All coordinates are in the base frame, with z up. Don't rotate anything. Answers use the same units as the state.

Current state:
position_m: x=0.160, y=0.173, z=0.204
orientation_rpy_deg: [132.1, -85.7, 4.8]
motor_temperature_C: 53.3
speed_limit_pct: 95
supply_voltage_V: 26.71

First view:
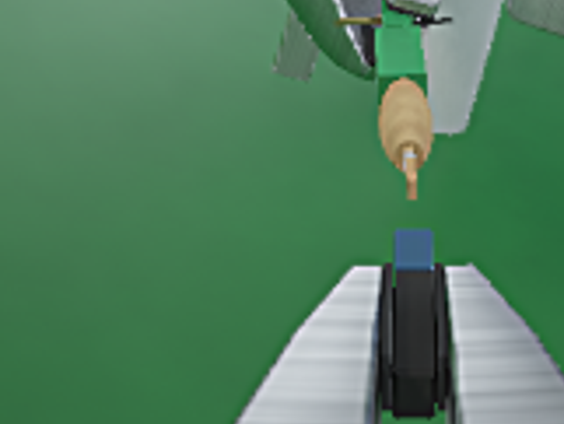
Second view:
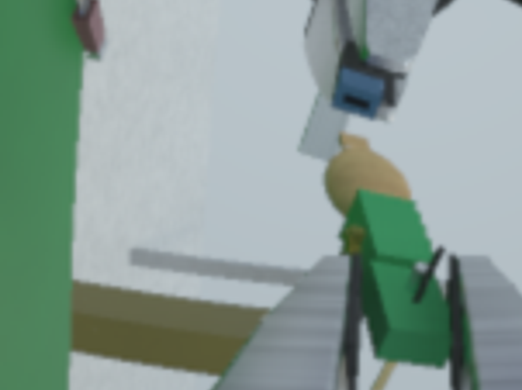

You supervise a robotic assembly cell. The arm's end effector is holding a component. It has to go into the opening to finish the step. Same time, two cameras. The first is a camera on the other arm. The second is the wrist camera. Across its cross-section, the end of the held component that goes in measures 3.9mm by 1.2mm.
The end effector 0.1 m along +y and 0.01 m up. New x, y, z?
x=0.160, y=0.273, z=0.214
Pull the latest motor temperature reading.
53.3 C
